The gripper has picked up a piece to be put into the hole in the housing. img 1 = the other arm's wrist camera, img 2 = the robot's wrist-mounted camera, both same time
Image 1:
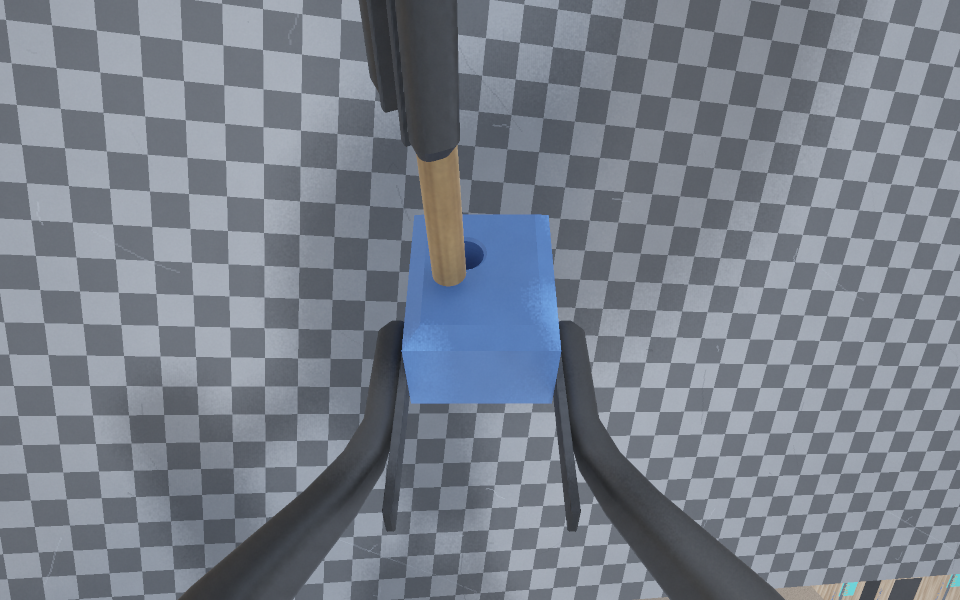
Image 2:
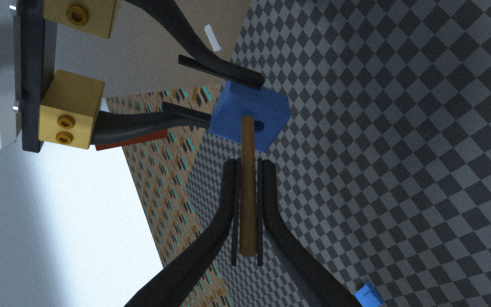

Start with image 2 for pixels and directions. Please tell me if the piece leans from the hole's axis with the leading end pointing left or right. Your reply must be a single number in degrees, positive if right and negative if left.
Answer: -1
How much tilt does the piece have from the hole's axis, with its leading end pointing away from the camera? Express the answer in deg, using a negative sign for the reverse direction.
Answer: 1
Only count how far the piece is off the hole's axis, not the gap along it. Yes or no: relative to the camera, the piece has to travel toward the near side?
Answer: No
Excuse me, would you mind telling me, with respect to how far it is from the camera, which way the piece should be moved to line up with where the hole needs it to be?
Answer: Farther from the camera
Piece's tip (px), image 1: (449, 275)
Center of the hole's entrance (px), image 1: (464, 253)
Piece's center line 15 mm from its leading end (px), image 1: (440, 189)
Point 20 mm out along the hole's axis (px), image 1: (460, 135)
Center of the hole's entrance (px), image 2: (257, 126)
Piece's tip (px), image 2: (247, 120)
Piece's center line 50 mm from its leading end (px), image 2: (248, 240)
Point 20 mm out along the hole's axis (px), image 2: (257, 165)
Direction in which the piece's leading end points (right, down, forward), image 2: [0.00, -0.67, 0.74]
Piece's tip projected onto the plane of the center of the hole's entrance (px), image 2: (247, 118)
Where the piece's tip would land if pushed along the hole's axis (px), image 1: (449, 279)
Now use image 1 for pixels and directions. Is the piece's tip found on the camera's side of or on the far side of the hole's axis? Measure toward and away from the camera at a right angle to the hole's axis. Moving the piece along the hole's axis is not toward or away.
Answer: Camera's side
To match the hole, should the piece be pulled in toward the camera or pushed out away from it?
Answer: Pushed out
